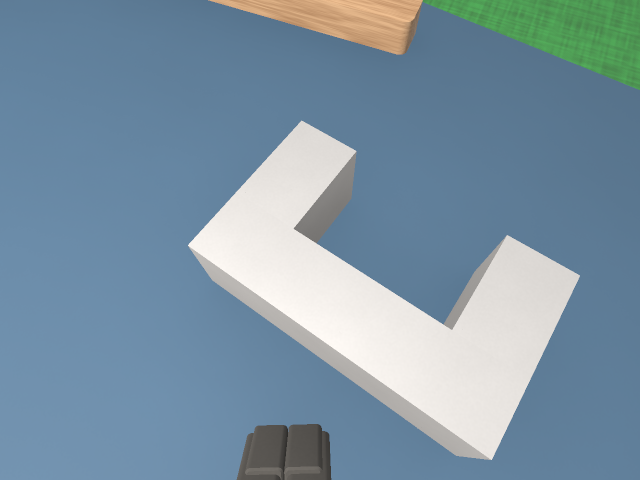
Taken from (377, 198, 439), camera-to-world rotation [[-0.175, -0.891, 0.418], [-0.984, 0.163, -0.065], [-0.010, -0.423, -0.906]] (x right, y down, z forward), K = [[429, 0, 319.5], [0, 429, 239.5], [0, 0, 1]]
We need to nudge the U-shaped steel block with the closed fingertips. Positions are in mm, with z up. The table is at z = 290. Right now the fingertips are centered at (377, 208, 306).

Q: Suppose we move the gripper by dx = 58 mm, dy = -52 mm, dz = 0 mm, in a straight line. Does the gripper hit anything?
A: Yes.
